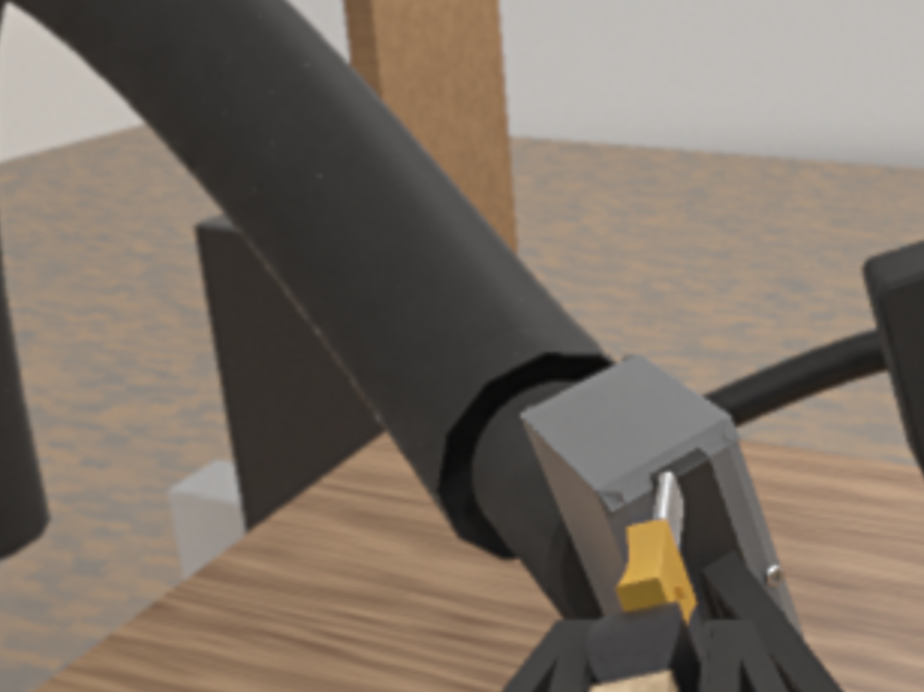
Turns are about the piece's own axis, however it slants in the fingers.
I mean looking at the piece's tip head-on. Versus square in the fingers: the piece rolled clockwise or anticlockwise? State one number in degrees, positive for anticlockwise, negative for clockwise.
-15

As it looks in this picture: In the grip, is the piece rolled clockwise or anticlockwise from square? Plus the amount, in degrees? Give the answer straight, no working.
anticlockwise, 15 degrees
